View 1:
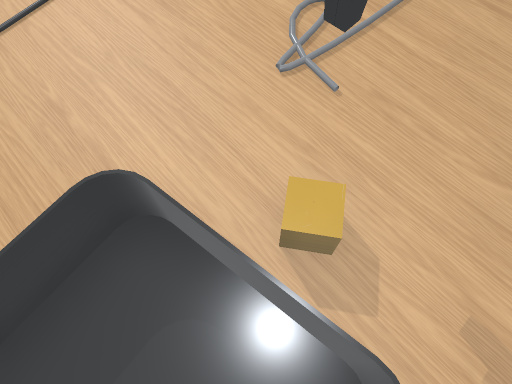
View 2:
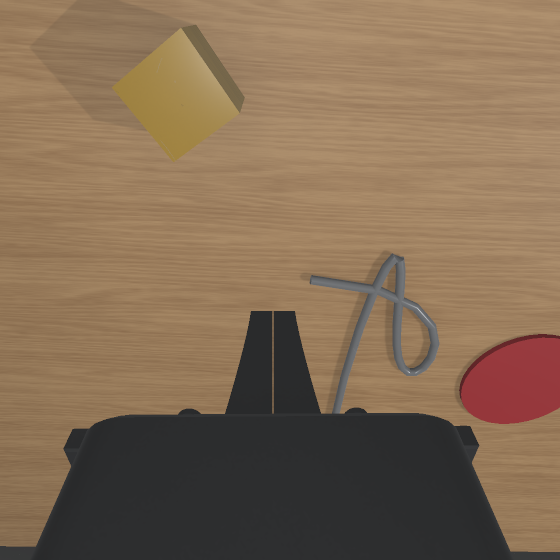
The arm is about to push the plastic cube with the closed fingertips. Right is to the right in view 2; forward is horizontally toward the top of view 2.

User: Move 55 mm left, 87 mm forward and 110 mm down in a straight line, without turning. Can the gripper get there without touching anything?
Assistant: No.
